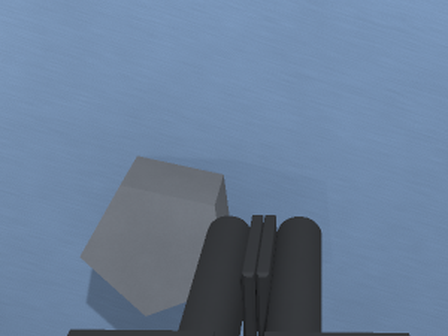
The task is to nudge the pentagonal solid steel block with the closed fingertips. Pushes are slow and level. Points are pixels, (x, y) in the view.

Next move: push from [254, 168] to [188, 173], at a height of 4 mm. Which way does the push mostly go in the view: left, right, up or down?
left

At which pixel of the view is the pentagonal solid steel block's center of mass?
[164, 233]

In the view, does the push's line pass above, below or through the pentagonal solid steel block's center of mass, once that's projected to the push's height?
Above it

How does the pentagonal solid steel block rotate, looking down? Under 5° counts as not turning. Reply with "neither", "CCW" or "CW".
CCW
